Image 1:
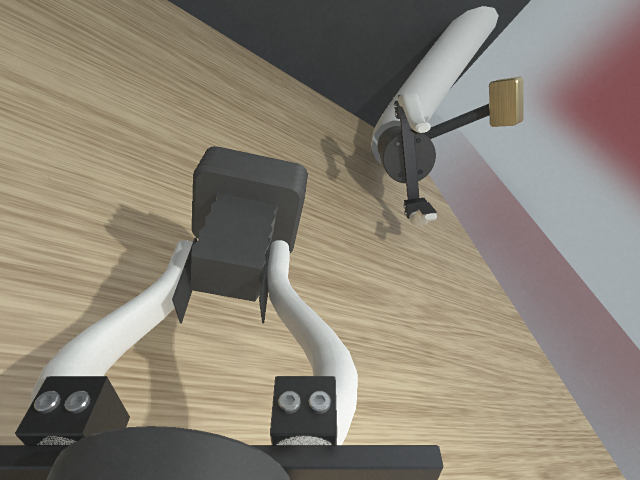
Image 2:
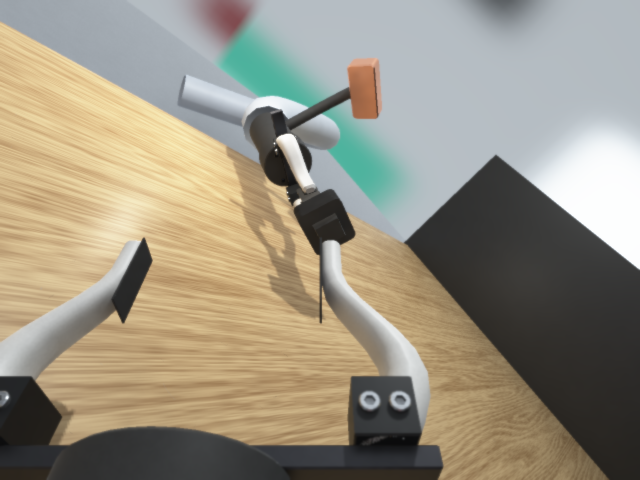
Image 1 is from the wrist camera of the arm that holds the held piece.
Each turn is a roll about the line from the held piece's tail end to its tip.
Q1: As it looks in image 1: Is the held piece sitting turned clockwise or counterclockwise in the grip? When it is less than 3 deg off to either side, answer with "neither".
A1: Clockwise
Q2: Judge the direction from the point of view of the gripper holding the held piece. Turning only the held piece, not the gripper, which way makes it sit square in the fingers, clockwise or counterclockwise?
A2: Counterclockwise
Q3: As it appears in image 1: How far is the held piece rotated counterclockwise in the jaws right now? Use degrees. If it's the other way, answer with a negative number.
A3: -12
